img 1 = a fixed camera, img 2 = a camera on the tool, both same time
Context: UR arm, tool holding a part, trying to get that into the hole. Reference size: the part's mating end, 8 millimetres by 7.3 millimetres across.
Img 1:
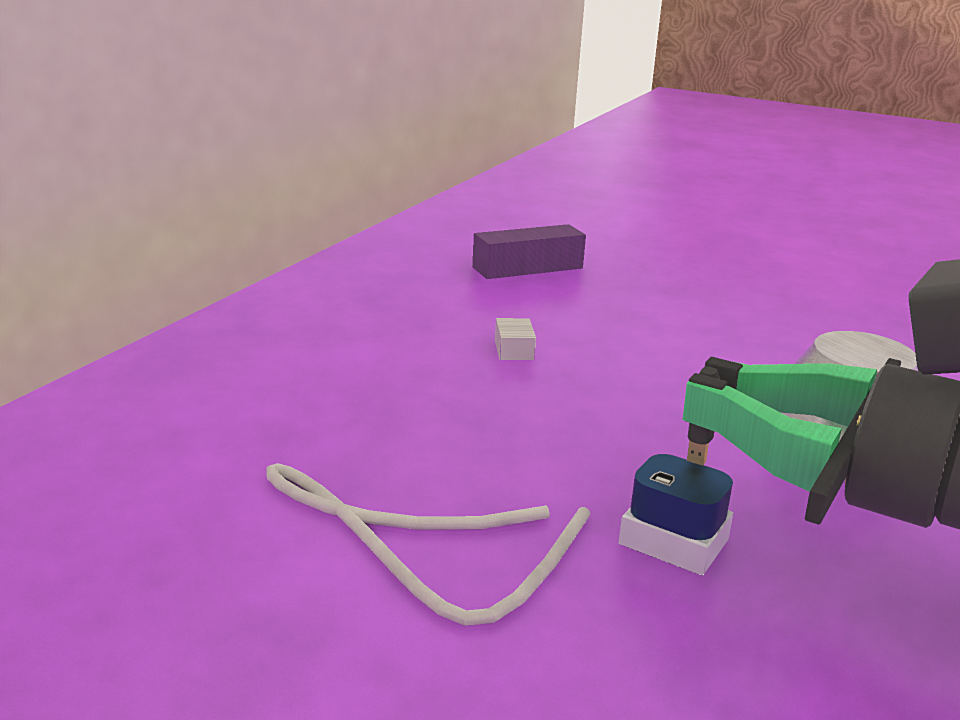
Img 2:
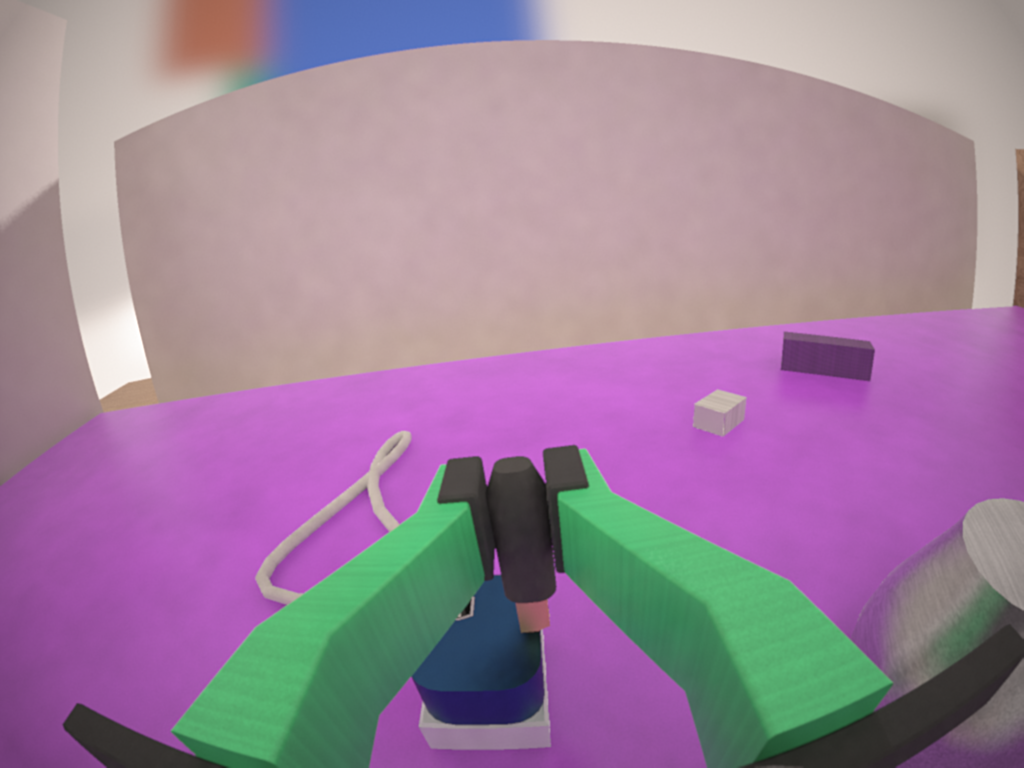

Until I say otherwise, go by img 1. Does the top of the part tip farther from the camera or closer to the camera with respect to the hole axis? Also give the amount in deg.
Closer, 1 deg
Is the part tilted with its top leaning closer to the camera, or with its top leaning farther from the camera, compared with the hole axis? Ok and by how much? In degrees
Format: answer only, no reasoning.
Closer, 1 deg
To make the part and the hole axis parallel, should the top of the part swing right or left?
Right
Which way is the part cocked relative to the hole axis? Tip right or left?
Right
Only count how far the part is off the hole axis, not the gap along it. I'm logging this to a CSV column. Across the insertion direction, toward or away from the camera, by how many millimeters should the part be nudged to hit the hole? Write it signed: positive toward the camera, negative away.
17.9
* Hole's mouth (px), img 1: (663, 478)
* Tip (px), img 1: (697, 460)
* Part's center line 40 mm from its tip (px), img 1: (707, 383)
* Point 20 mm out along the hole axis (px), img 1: (668, 439)
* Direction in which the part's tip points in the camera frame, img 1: [-0.01, 0.90, 0.44]
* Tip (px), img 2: (535, 620)
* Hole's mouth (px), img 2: (456, 606)
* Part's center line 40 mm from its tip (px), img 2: (516, 492)
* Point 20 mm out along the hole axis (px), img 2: (443, 554)
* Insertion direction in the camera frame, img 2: [0.09, 0.94, 0.34]
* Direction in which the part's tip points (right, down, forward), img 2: [0.13, 0.94, 0.32]
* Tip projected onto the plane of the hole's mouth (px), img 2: (535, 625)
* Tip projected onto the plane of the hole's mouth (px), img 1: (697, 464)
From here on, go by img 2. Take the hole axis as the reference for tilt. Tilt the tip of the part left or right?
Left
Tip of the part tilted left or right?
Right
